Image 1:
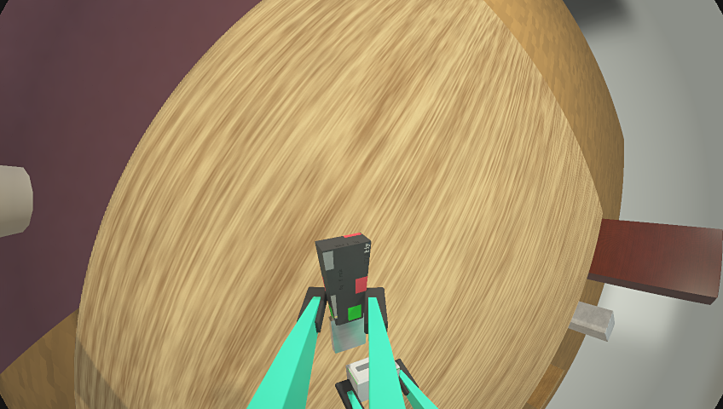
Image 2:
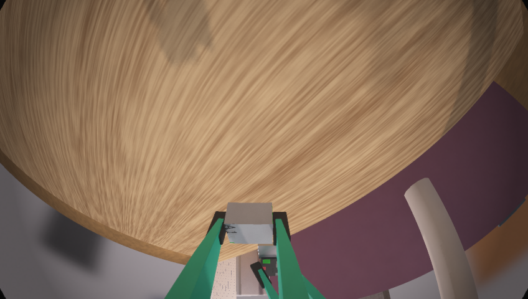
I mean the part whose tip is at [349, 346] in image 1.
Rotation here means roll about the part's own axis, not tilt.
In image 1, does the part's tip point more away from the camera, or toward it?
Away

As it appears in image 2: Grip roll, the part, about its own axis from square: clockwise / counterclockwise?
Clockwise

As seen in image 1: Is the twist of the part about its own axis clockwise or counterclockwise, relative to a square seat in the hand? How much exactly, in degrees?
27° counterclockwise
